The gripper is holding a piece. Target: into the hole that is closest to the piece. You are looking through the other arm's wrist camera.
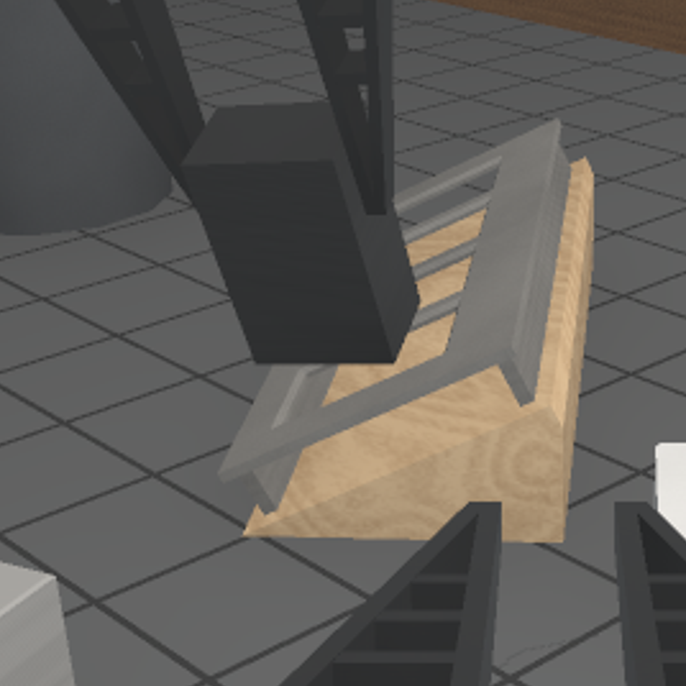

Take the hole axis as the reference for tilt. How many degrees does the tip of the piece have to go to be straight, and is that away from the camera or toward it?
21°, toward the camera

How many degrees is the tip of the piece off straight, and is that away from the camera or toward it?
21°, away from the camera

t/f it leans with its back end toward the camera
true

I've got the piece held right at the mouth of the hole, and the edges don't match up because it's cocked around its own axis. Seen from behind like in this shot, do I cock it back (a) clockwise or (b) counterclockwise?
b

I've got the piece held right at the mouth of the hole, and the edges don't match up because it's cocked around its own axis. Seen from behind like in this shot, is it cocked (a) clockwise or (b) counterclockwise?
a

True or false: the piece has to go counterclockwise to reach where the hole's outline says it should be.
True.

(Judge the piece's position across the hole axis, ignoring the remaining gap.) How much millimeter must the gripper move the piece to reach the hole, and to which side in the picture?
2.2 mm to the right

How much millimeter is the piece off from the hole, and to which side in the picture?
2.2 mm to the left

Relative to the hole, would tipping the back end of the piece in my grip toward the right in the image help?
No

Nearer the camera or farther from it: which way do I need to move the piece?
Farther from it.

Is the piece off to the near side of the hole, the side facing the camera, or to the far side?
near

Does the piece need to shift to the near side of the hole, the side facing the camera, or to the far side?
far
